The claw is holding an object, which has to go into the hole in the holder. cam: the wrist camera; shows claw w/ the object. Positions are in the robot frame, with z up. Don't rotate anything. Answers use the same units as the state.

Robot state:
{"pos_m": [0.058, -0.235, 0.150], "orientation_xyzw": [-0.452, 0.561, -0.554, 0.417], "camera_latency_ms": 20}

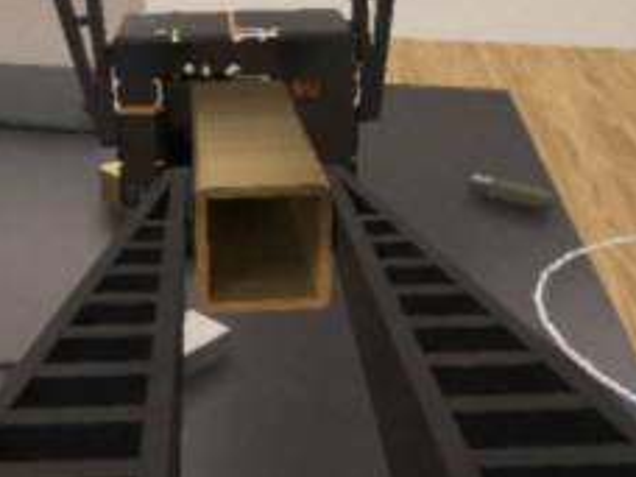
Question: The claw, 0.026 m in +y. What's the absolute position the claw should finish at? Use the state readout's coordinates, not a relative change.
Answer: [0.058, -0.209, 0.150]
